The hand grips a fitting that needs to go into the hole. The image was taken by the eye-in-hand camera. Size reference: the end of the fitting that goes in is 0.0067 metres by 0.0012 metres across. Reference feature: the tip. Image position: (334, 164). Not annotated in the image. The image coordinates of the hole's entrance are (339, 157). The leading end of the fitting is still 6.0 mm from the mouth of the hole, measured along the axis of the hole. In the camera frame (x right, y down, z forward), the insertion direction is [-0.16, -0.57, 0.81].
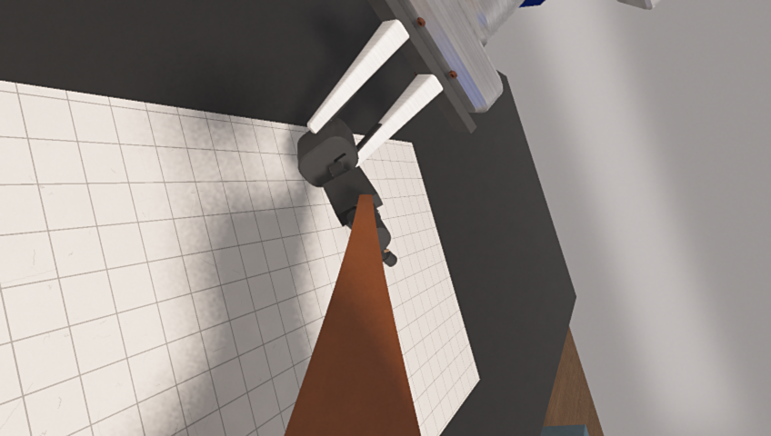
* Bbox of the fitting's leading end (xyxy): [328, 160, 341, 169]
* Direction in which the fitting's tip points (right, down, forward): [-0.30, -0.47, 0.83]
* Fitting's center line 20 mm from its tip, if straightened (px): (338, 186)
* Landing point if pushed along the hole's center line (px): (333, 159)
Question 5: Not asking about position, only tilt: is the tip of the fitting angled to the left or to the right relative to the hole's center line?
Left
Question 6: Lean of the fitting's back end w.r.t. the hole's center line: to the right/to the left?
Right
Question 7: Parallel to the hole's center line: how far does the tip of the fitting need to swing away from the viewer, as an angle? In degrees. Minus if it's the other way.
-4
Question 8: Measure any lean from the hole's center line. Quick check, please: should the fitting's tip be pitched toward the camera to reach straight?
Yes
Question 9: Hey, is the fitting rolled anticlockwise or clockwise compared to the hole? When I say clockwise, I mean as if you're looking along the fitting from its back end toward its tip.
Clockwise
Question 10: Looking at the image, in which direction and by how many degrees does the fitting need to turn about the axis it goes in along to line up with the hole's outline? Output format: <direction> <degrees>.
counterclockwise 13
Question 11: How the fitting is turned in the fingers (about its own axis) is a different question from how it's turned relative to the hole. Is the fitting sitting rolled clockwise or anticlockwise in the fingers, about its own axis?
Anticlockwise
